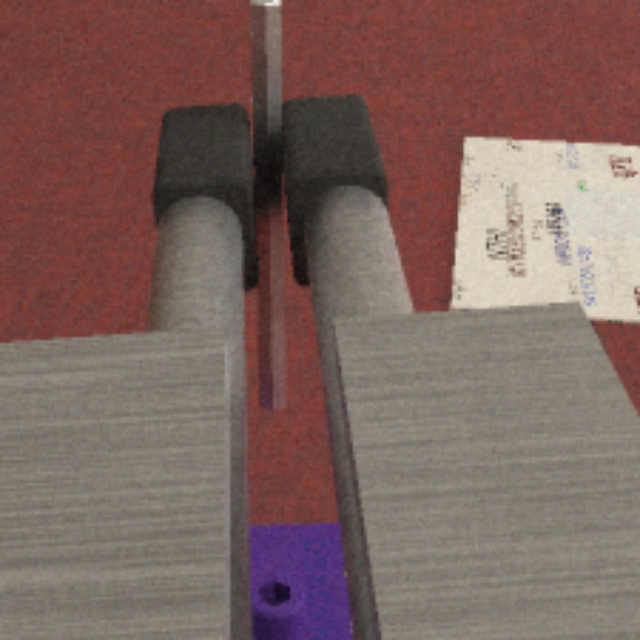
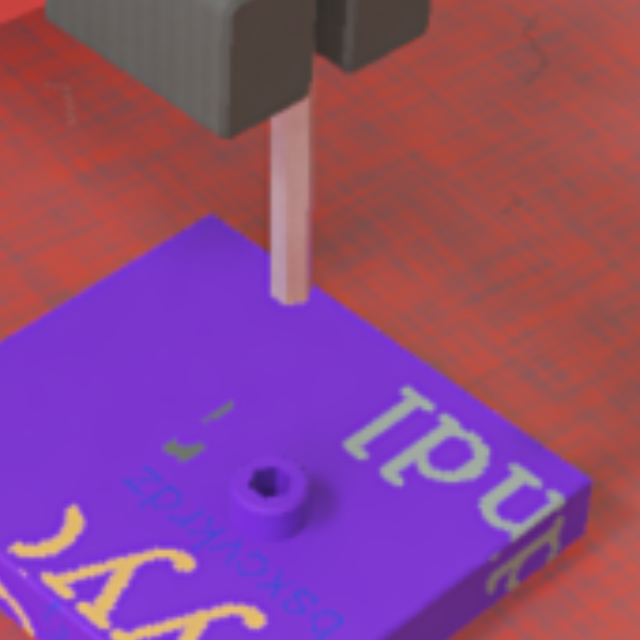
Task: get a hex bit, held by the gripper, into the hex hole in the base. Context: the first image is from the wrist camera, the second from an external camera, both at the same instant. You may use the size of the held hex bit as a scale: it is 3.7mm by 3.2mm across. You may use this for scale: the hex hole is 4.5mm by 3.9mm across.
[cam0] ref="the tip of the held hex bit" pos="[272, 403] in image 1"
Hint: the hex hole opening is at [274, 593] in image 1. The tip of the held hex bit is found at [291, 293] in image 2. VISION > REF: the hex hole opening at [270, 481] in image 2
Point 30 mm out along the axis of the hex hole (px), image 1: [271, 387]
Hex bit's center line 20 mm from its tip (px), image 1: [269, 254]
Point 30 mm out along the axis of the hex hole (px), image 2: [270, 241]
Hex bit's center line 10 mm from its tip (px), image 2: [292, 203]
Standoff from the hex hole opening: 26 mm
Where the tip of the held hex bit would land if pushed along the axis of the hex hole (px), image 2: [289, 498]
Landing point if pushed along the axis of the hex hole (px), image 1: [275, 577]
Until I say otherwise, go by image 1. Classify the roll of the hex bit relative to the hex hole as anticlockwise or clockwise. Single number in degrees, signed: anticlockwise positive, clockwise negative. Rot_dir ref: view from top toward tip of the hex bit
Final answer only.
0
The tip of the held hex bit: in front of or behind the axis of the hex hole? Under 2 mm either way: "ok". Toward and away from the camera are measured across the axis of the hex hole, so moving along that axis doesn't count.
Behind
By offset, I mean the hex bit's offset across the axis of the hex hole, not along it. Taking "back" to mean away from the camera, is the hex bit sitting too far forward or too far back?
too far back
